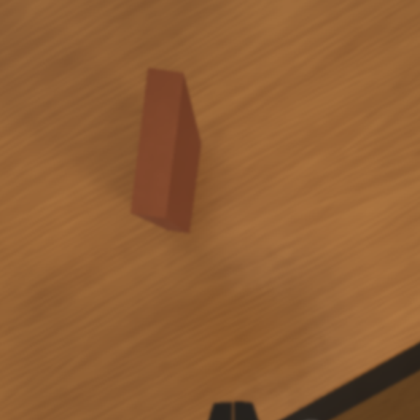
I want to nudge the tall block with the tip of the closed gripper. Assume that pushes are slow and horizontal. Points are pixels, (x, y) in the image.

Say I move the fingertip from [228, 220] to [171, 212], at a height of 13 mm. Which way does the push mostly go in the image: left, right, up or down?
left

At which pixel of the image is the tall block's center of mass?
[173, 170]

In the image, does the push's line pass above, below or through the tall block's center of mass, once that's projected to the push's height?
Below it

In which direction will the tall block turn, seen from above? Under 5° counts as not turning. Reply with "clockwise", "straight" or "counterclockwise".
clockwise
